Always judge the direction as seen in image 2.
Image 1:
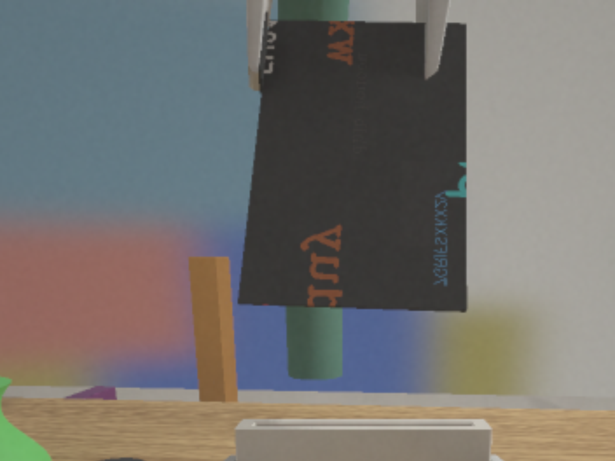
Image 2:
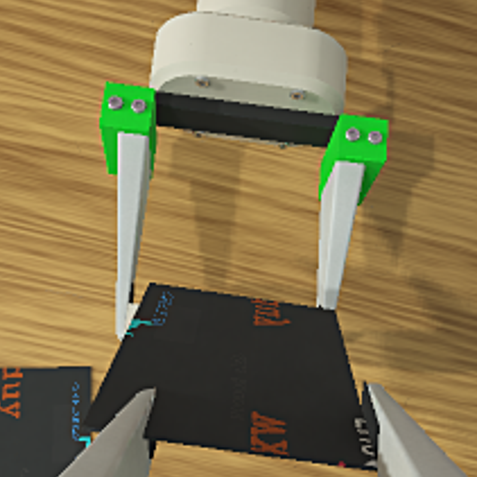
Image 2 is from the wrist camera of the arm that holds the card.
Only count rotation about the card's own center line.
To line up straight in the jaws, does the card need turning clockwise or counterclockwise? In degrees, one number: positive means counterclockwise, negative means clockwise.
9
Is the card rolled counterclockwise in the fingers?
no
